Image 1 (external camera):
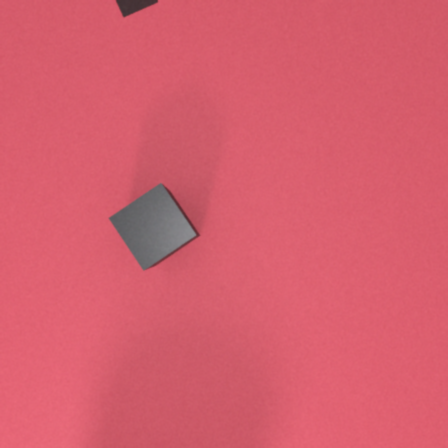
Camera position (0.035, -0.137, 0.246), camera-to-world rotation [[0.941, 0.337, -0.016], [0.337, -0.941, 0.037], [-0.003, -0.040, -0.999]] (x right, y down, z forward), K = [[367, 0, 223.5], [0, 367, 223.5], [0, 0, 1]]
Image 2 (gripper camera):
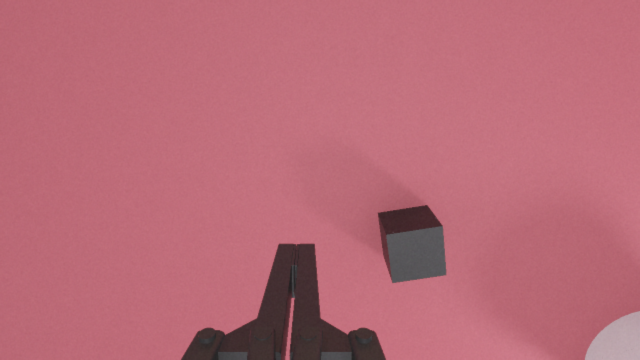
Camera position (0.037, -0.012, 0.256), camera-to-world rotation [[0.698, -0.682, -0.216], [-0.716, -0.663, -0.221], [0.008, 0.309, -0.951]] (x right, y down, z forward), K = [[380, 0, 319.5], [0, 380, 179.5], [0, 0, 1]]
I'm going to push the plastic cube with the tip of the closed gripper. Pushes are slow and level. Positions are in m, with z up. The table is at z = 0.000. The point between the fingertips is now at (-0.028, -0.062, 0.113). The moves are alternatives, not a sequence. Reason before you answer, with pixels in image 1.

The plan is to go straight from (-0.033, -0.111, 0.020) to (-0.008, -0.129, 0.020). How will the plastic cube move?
Center of mass: (158, 227)
Path: (134, 161) to (163, 203)
Looking along the push, its line passes 0.011 m left of the center of mass.
Pushing on the left turns it clockwise.
Answer: It slides, and turns clockwise by about 20° (seen from above).

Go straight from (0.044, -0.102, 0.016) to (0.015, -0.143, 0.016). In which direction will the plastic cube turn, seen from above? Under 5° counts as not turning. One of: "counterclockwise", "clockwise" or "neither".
Center of mass: (158, 227)
Path: (256, 191) to (190, 236)
Looking along the push, its line passes 0.016 m left of the center of mass.
Pushing on the left turns it clockwise.
Answer: clockwise
